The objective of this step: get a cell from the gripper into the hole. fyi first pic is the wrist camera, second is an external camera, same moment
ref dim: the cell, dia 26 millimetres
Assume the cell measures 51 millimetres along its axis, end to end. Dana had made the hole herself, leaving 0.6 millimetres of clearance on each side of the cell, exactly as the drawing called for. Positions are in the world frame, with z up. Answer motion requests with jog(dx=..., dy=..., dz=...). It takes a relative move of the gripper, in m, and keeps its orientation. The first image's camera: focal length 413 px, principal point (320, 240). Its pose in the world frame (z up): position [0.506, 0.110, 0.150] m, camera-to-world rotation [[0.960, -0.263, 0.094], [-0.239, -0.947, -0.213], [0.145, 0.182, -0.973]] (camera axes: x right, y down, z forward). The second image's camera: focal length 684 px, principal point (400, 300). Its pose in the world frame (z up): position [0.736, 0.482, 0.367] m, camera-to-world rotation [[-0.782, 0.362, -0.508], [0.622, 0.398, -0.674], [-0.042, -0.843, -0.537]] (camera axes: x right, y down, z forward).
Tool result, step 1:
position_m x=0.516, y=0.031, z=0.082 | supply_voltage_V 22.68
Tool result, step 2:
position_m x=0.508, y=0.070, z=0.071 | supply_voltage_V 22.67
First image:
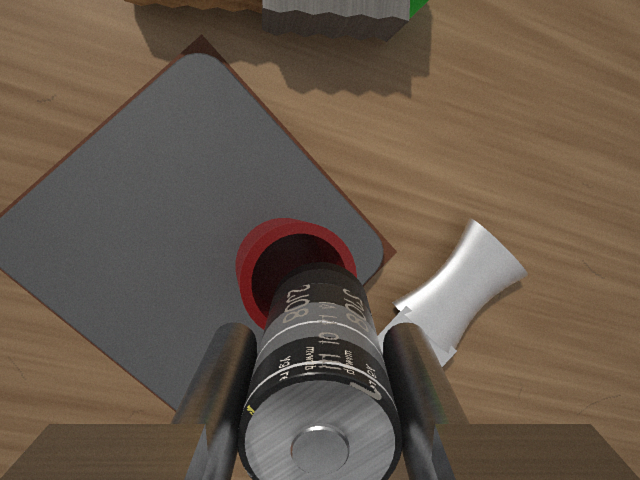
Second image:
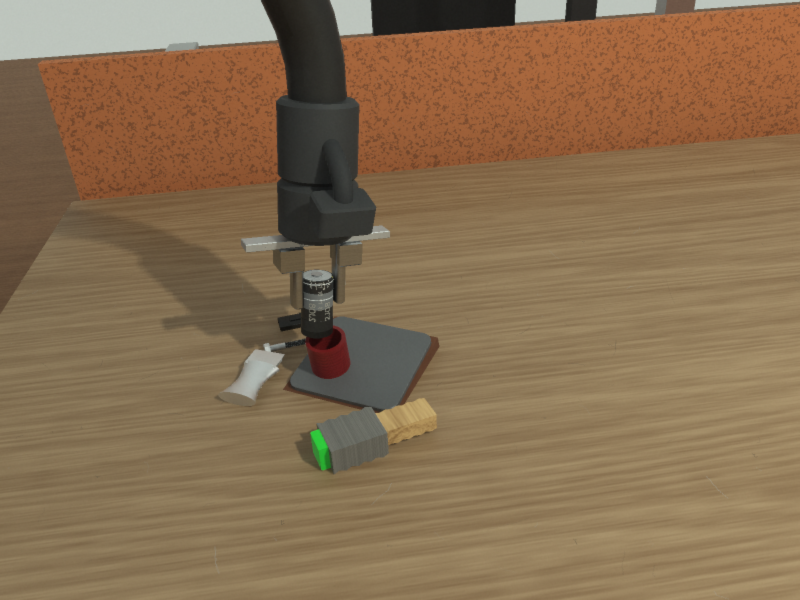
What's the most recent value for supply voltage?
22.67 V
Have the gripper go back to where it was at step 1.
jog(dx=0.008, dy=-0.039, dz=0.011)
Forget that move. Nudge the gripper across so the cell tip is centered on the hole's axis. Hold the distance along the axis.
jog(dx=-0.003, dy=0.007, dz=0.000)
